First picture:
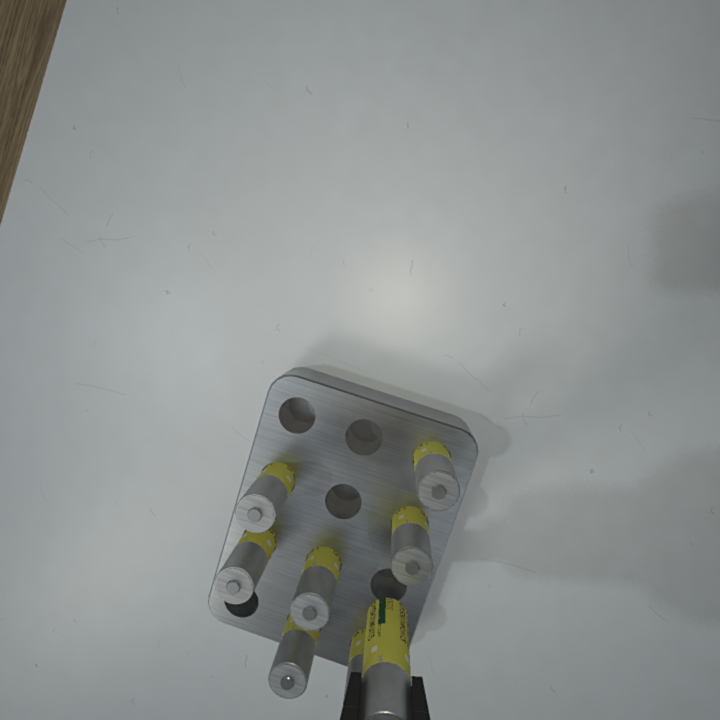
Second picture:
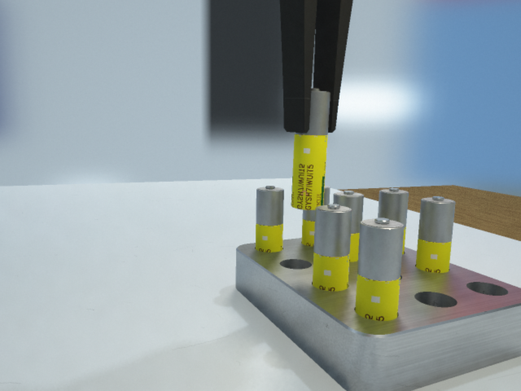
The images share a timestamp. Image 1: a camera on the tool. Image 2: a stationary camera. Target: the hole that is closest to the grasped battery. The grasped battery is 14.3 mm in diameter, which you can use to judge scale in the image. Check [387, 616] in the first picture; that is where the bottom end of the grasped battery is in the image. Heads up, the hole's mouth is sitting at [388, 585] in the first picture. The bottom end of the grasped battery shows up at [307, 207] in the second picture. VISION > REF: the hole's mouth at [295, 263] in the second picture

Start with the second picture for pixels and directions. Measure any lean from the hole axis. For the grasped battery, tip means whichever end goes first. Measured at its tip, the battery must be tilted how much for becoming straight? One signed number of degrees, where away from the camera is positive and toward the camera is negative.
-2°
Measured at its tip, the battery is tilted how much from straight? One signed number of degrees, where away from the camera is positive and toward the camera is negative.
+2°
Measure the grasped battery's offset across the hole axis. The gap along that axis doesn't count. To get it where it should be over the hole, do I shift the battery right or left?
left
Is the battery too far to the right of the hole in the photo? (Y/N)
Y
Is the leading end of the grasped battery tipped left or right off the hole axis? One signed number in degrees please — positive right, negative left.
-1
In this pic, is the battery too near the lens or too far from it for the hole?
Too near
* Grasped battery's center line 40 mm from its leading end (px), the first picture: [385, 707]
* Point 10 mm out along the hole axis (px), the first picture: [388, 600]
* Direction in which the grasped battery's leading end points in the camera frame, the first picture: [0.08, -0.08, 0.99]
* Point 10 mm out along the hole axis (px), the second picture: [296, 243]
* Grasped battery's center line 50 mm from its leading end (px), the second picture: [313, 91]
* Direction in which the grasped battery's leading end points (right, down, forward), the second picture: [-0.03, 0.98, 0.20]
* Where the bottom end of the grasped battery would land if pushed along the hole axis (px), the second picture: [304, 267]
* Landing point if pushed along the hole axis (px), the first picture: [388, 572]
